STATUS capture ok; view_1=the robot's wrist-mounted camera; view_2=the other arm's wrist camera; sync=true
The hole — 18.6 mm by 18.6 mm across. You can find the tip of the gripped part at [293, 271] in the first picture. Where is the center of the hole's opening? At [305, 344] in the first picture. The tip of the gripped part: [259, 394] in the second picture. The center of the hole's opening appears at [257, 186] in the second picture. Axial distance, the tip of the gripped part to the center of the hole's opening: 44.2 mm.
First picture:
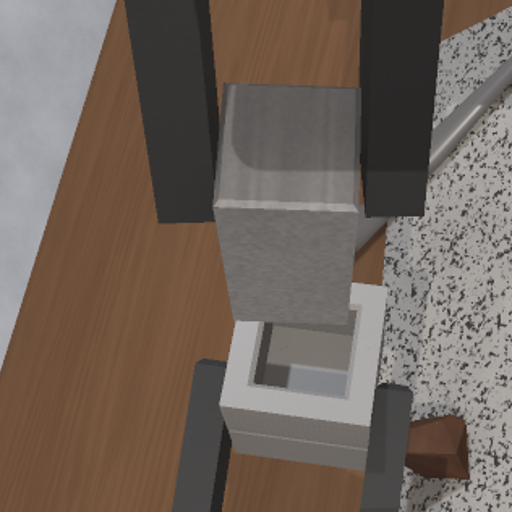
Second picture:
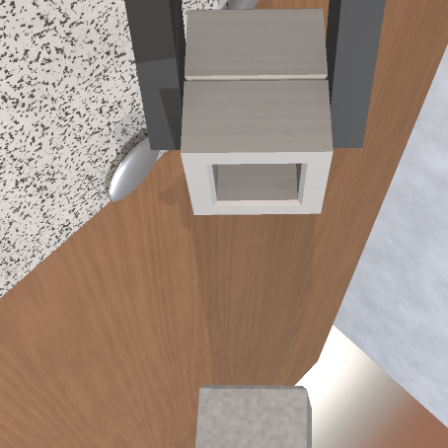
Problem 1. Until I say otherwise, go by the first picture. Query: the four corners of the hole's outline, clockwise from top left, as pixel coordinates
[268, 297], [357, 308], [344, 394], [252, 382]

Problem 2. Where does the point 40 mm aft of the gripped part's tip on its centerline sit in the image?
[289, 157]

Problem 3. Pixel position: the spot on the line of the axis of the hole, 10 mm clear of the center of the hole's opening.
[303, 327]

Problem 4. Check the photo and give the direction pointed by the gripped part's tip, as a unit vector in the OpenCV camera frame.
[-0.02, 0.42, 0.91]

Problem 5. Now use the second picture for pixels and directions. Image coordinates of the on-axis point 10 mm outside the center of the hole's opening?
[257, 228]

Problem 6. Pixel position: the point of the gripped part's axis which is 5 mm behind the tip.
[258, 423]

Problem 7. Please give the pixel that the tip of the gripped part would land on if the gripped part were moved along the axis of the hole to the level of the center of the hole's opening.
[256, 178]

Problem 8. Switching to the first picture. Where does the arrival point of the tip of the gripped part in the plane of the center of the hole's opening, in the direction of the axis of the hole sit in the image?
[303, 361]

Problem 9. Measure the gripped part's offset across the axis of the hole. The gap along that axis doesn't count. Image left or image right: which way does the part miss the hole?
Image left

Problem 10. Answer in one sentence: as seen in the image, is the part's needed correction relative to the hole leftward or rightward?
Its needed correction is rightward.

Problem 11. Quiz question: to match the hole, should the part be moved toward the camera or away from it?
Away from it

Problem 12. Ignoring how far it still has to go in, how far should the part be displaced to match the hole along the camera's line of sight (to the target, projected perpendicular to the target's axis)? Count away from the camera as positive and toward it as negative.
+3 mm

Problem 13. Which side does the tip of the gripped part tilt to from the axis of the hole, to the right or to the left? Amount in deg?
Left, 2°

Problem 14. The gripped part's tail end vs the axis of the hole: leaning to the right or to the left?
Right

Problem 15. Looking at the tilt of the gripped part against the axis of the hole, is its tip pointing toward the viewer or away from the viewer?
Away

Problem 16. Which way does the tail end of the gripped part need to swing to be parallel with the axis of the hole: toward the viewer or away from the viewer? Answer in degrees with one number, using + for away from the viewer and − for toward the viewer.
2

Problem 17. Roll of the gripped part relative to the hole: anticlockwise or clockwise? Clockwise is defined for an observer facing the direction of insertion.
Anticlockwise

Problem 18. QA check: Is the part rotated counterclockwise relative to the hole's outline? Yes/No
Yes

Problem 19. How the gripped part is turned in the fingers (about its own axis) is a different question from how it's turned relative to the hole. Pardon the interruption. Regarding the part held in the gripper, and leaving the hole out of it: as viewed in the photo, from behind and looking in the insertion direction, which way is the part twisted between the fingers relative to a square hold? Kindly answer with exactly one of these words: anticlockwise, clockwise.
clockwise

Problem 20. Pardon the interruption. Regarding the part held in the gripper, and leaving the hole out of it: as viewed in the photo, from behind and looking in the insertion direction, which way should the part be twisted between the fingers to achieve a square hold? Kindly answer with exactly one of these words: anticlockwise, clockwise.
anticlockwise
